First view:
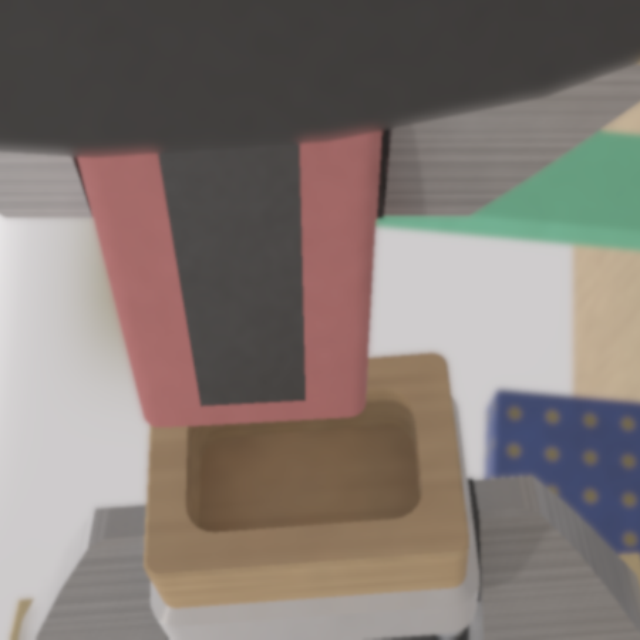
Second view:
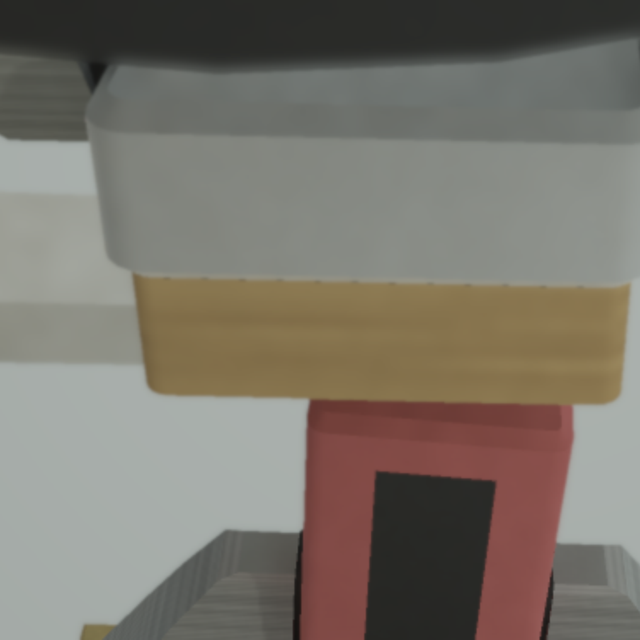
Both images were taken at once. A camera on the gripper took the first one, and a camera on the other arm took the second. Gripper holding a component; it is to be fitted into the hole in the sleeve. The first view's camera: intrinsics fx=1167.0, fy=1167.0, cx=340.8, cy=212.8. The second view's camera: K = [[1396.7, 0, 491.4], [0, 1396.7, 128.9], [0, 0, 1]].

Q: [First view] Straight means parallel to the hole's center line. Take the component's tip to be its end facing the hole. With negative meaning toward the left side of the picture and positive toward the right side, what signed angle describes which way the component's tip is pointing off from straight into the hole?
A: -4°
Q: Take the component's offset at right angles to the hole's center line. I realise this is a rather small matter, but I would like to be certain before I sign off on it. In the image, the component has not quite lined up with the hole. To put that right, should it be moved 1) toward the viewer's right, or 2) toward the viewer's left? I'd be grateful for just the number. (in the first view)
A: 1
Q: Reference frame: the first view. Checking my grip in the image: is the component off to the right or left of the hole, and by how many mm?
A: Left, 2.9 mm
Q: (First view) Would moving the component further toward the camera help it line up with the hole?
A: Yes
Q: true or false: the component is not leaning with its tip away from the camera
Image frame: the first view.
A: true
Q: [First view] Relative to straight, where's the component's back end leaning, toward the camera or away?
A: It's leaning away from the camera.
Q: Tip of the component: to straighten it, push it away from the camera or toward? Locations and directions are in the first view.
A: Away
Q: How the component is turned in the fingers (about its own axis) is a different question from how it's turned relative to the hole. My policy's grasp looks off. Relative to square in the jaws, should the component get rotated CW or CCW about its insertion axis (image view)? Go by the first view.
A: CW
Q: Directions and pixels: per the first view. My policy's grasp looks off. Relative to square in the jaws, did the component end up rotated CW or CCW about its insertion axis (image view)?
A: CCW
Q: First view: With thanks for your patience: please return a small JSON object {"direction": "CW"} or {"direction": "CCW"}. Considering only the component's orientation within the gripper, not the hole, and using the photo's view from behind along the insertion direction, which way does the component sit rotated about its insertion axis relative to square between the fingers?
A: {"direction": "CCW"}
